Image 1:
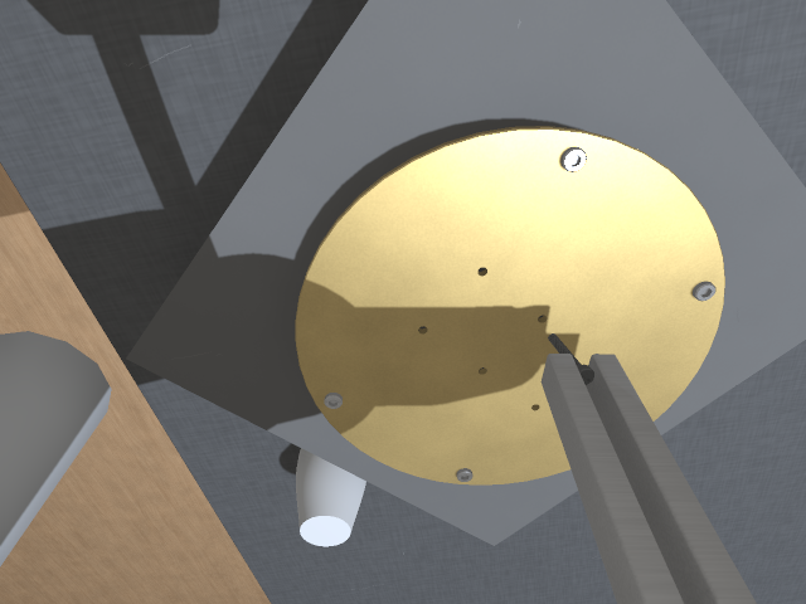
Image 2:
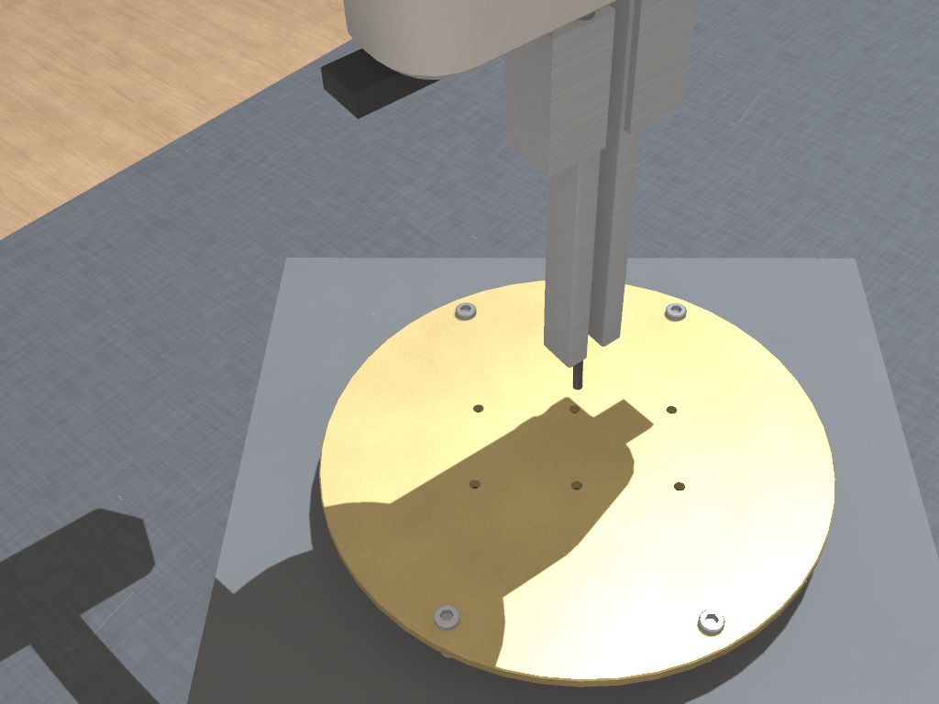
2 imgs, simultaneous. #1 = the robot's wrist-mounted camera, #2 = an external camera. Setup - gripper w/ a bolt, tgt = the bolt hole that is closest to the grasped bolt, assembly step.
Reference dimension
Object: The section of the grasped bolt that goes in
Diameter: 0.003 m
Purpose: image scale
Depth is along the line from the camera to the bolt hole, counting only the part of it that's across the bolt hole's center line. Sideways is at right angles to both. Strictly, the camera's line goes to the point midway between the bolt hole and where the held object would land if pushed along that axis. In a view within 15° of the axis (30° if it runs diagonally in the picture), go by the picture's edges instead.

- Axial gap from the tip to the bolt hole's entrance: 10.0 mm
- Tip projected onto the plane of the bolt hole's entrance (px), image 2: [576, 409]
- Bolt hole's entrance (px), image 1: [542, 319]
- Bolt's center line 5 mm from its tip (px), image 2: [577, 374]
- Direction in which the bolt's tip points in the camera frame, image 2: [0.04, 0.79, 0.61]
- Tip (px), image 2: [577, 387]
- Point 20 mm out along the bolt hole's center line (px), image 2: [576, 363]
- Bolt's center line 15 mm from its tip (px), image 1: [572, 361]

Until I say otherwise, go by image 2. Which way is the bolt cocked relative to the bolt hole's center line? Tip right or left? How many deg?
1° right
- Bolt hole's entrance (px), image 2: [574, 409]
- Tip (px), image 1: [552, 337]

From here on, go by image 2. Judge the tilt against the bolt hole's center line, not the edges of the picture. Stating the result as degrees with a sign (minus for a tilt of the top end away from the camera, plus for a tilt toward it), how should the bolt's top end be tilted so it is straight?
+8°

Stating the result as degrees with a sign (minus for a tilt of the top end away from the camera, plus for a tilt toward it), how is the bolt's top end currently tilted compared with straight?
-8°
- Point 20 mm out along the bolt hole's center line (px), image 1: [561, 354]
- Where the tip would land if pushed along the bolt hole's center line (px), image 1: [543, 320]
